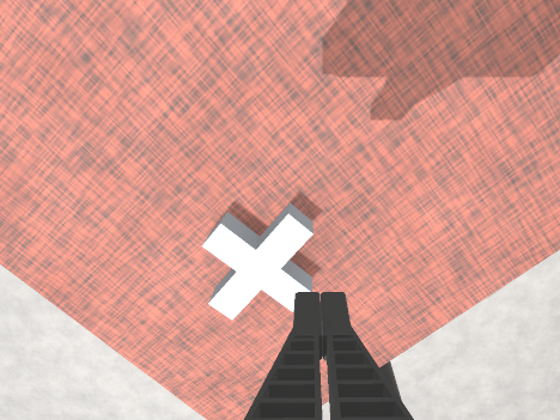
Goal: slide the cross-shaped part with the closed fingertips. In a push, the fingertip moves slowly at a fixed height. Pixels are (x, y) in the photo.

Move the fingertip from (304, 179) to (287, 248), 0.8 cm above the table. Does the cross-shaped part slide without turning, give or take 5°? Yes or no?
No
